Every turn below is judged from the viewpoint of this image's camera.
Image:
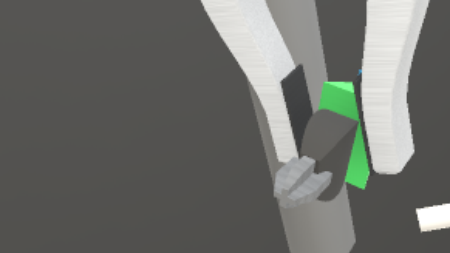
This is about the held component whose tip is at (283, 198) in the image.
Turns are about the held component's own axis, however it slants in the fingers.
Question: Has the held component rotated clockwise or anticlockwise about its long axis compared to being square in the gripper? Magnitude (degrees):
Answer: Clockwise, 21°
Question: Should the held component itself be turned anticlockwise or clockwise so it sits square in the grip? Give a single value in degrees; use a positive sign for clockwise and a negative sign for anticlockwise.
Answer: -21
